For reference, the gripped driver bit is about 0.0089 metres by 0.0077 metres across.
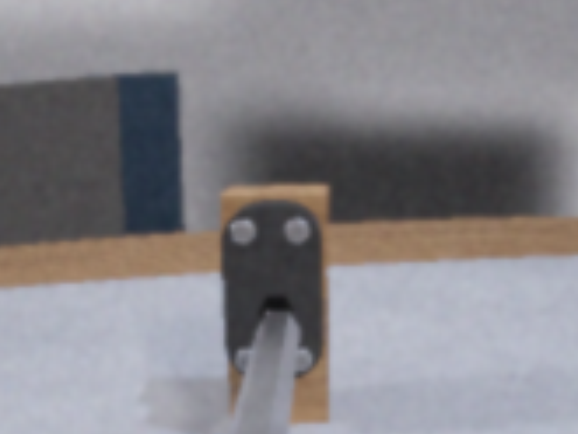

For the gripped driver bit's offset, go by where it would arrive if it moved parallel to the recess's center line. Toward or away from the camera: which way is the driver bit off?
Toward the camera
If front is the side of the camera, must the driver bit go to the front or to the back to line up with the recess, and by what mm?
To the back, 2.3 mm.
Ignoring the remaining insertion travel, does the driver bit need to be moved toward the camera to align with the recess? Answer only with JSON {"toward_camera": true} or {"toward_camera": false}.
{"toward_camera": false}
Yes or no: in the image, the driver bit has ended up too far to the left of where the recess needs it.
No
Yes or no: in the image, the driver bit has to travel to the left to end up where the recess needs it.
Yes
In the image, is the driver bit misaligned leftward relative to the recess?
No
